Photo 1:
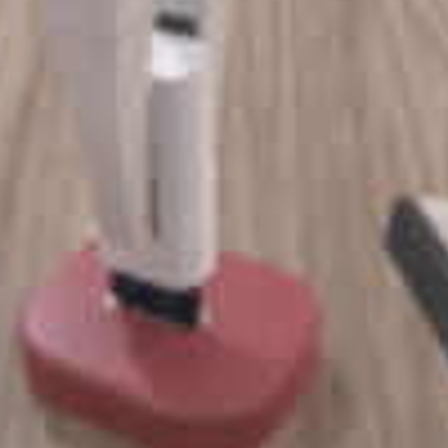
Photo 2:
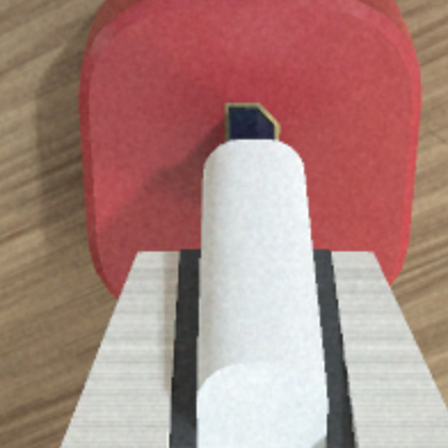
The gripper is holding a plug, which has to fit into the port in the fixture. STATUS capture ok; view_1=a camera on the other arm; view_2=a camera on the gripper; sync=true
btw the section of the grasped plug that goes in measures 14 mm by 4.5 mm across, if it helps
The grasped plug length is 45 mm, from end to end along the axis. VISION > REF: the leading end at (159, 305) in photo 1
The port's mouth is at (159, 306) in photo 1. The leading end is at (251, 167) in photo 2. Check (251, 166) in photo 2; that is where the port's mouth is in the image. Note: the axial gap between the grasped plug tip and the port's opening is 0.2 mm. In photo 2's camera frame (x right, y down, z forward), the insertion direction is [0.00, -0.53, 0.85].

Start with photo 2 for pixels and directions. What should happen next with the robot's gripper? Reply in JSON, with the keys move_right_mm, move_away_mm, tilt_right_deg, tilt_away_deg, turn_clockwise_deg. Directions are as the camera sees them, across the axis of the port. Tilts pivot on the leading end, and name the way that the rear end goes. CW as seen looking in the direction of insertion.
{"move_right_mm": 0.0, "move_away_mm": 0.0, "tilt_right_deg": 0, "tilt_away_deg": 0, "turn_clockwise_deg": 0}
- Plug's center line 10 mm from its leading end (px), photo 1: (156, 254)
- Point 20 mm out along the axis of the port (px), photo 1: (153, 201)
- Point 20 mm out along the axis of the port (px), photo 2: (255, 270)
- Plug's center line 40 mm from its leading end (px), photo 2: (260, 408)
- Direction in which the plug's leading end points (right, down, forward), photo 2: [0.00, -0.53, 0.85]
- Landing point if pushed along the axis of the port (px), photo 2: (251, 166)
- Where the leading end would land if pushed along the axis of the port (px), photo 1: (159, 306)
